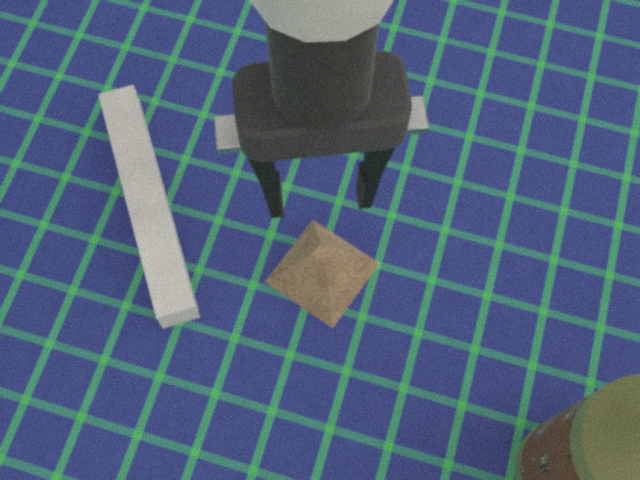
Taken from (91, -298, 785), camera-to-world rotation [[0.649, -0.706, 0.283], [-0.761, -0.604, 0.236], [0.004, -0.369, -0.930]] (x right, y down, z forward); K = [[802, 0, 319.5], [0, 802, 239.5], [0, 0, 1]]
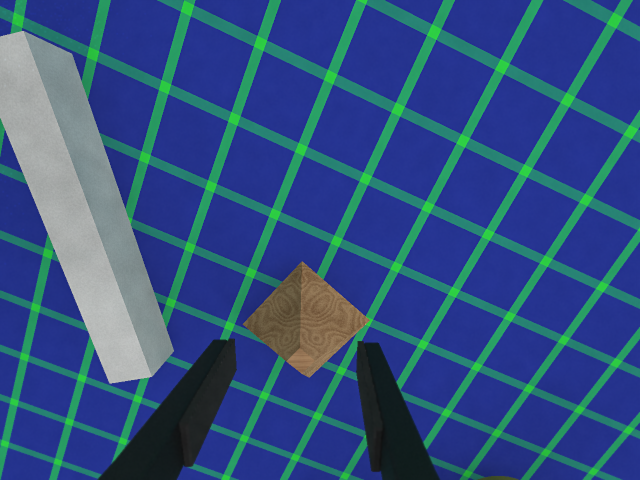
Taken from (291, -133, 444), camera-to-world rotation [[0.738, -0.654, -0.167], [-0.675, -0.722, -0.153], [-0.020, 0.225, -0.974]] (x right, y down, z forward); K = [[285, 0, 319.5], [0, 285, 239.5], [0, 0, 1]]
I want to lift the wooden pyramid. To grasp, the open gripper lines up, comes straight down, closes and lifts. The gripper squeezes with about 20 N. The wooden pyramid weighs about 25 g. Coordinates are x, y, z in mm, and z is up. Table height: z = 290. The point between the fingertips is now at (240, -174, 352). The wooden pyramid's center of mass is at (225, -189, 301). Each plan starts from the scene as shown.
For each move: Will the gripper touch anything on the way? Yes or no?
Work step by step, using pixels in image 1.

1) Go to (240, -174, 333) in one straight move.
Path of the gripper's tip: (320, 203) to (320, 216)
Height above the table: 62 mm to 43 mm
Nothing is in the way.
Answer: No

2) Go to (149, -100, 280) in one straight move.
Path of the gripper's tip: (320, 203) to (146, 276)
Height above the table: 62 mm to -10 mm
After 75 mm, a finger hits the bar at (181, 258).
Answer: Yes
